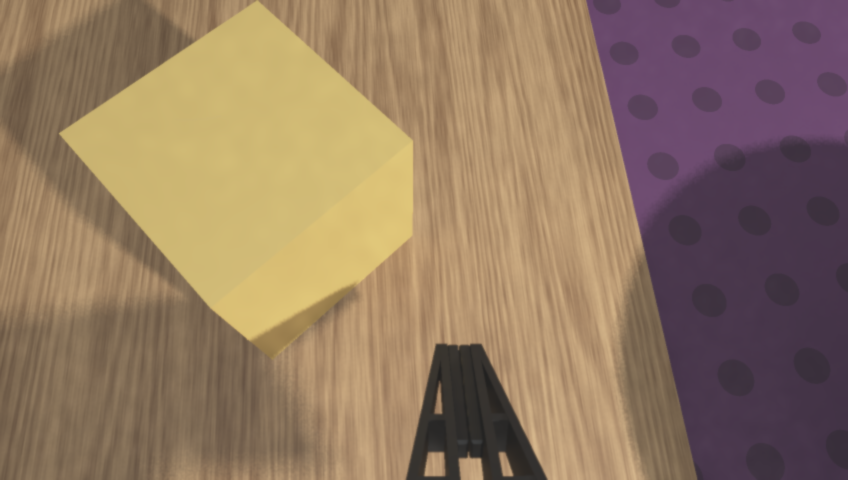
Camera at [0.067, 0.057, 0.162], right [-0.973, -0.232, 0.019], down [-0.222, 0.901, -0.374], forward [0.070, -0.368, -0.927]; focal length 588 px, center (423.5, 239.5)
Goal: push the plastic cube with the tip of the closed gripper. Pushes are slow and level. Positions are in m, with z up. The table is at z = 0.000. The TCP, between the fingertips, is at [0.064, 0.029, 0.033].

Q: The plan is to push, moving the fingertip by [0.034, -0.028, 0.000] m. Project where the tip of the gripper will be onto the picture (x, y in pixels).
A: [343, 205]

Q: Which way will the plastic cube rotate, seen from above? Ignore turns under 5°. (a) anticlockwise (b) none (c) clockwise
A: a
